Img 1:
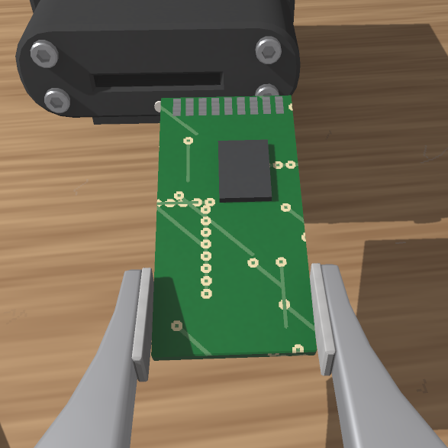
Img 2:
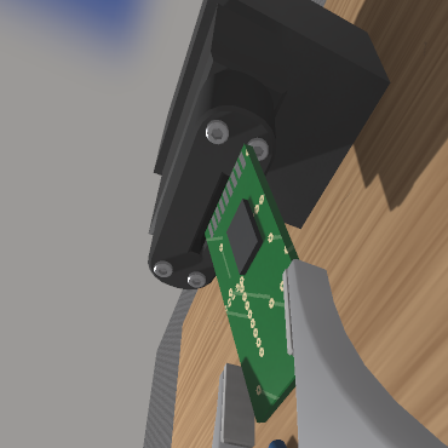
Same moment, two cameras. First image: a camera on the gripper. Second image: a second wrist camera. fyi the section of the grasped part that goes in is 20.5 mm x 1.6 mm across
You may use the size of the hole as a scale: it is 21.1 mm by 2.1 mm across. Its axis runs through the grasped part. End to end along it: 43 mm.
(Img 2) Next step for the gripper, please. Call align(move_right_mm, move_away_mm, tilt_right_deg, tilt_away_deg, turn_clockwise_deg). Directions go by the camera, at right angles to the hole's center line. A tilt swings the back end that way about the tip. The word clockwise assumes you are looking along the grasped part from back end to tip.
align(-2.8, 11.1, -14, -4, 0)
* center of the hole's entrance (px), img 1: (157, 81)
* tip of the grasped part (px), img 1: (226, 99)
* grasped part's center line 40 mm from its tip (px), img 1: (233, 332)
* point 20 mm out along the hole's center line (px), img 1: (148, 151)
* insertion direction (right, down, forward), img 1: [-0.04, -0.75, 0.66]
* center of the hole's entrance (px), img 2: (210, 218)
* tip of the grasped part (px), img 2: (226, 192)
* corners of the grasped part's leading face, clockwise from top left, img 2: (244, 143), (252, 145), (211, 234), (204, 232)
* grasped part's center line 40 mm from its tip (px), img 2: (285, 368)
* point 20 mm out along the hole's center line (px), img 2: (204, 281)
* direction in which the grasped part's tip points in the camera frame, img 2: [-0.27, -0.79, 0.55]
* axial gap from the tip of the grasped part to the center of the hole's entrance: 0.0070 m
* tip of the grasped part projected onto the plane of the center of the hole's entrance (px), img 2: (227, 172)
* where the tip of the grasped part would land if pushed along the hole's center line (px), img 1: (225, 77)

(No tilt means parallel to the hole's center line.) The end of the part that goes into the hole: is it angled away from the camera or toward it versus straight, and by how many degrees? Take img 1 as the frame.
Toward the camera, 15°

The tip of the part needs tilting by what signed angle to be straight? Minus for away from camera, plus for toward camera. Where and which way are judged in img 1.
-15°
